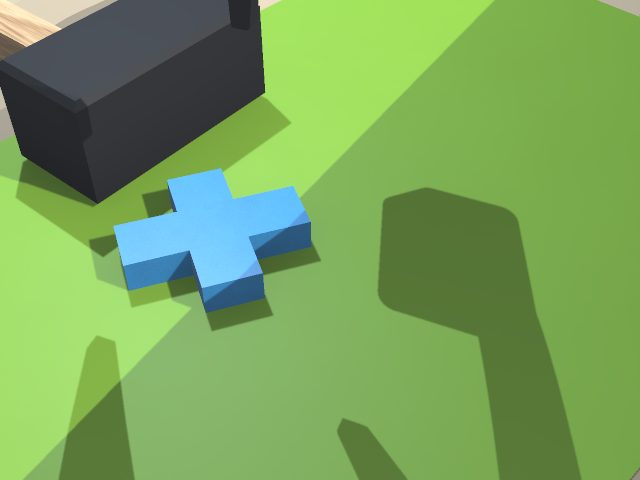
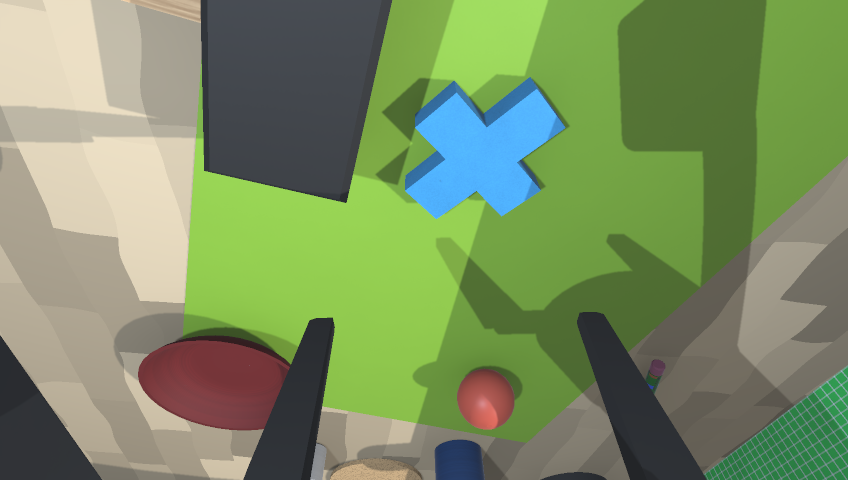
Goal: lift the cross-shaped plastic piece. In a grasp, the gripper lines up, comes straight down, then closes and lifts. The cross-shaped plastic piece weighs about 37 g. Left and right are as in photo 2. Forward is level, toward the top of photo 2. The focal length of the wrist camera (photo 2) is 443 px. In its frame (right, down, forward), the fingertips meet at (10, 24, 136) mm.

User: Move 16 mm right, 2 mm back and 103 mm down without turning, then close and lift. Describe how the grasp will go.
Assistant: It's held firmly, and lifts cleanly.

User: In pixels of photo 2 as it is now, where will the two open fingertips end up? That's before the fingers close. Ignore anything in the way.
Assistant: (397, 159) and (550, 156)

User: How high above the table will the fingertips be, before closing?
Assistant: 7 mm

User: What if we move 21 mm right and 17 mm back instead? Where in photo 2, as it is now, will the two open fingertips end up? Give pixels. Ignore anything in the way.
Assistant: (404, 355) and (629, 350)

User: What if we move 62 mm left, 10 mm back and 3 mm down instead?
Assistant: (147, 338) and (379, 333)
